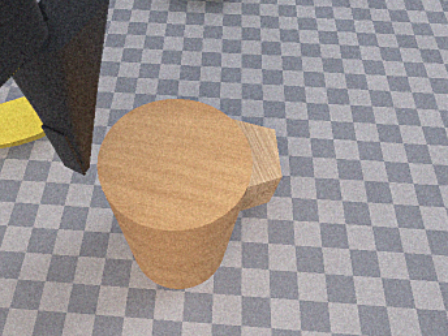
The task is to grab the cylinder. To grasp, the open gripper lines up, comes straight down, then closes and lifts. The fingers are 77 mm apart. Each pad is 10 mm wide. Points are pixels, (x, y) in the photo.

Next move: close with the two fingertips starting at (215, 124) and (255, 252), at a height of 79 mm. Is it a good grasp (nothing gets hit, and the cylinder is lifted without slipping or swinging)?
No
